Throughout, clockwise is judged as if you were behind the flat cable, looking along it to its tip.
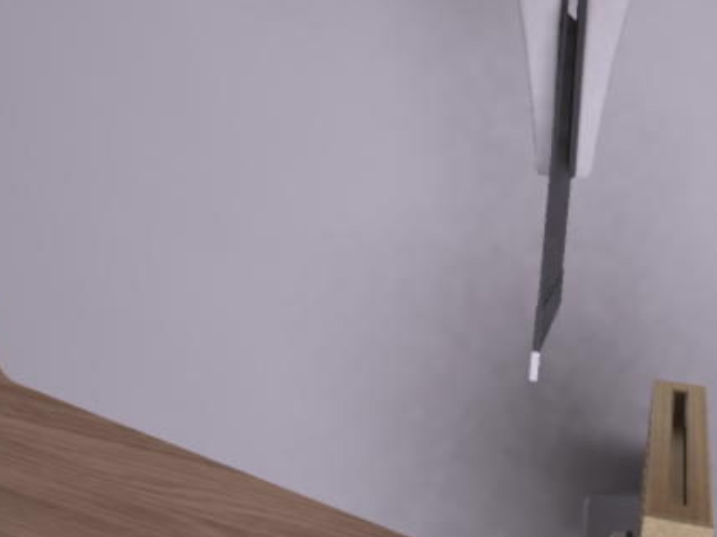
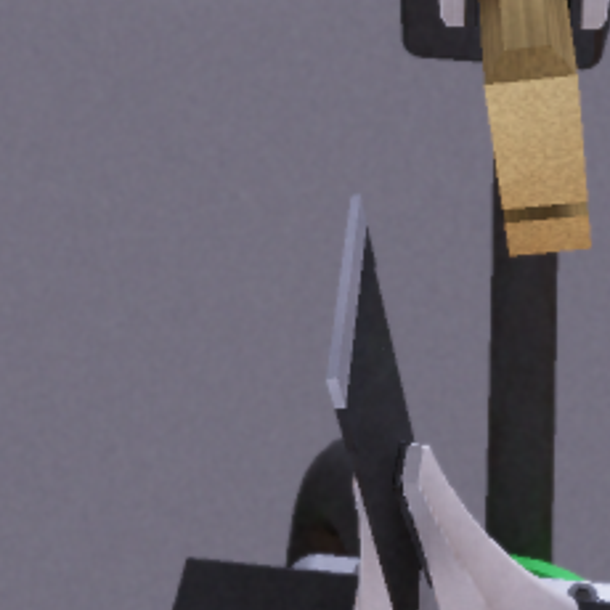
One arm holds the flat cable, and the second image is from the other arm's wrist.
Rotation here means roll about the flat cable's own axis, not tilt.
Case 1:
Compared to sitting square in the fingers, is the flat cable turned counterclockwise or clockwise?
Clockwise
